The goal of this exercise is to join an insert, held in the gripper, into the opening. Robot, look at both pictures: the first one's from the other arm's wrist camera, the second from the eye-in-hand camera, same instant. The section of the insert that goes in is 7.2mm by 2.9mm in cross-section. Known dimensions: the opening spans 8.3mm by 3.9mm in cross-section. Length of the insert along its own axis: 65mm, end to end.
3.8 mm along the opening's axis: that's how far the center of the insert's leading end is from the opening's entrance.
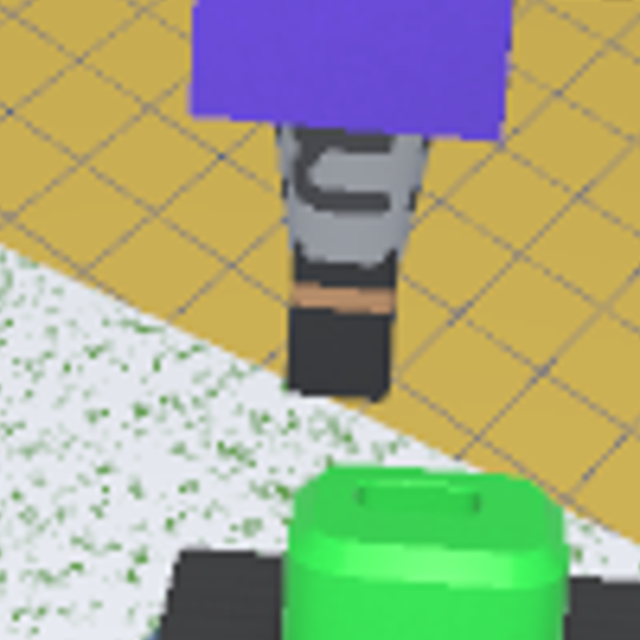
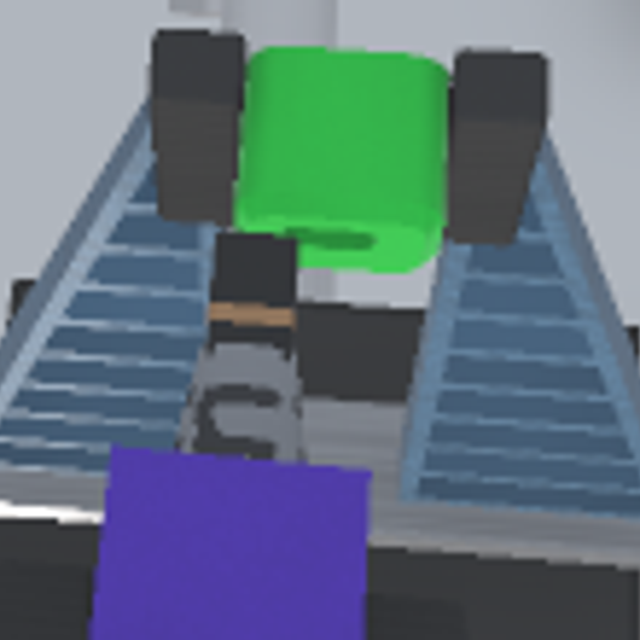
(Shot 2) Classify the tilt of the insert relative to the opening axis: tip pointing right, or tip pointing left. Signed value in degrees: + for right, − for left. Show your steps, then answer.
Tip at (257, 239)
30 mm back along its center line: (228, 591)
If it were straight, that would be at (228, 591)
The difference has a component of 0.0 px left
At about 12.83 px/mm, that's 0.0 / 12.83 = 0.0 mm
Its back end leans asin(0.0 / 30) = 0° that way
=> 0
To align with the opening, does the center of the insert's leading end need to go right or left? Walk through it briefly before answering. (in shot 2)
Tip at (257, 239), opening at (327, 239)
Gap along the axis ≈ 3.8 mm
Pushed straight in, it lands at (260, 198)
Its miss has a component of 69.9 px left
Scale that way ≈ 11.56 px/mm
Offset = 69.9 / 11.56 = 6.0 mm
=> right
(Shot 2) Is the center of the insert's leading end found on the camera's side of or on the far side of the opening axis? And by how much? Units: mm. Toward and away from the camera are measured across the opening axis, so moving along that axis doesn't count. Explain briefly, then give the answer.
Shot 2: tip at (257, 239), opening at (327, 239)
Shot 1: tip at (337, 389), opening at (418, 497)
Let g be the gap along the axis, d the offset away from shot 2's camera, and s the offset to the right in shot 2
s ≈ -6.0 mm
In shot 2 it looks 0.4 mm out along the axis: 0.92 g + 0.4 d + 0.01 s = 0.4
In shot 1 it looks 6.8 mm out along the axis: 0.89 g - 0.46 d = 6.8
Solving: g = 3.8 mm, d = -7.5 mm
=> camera's side, 7.5 mm
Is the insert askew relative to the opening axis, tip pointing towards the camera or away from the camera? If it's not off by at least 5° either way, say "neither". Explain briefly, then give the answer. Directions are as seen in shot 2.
If it were straight, the insert would be seen about 66° from end-on
It's seen about 66° from end-on
Its back end leans 66 - 66 = 0°
=> neither
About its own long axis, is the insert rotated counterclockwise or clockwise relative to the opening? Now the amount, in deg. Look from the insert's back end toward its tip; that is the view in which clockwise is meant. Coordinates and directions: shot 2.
Hard to tell from this view: somewhere between 8° clockwise and 21° counterclockwise. I'd look again from closer, or from another side.
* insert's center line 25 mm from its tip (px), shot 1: (358, 44)
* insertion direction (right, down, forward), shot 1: [-0.06, 0.97, 0.25]
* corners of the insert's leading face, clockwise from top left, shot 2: (215, 228), (301, 236), (299, 249), (214, 242)
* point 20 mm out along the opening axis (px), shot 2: (313, 458)
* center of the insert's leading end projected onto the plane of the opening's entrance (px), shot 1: (334, 439)
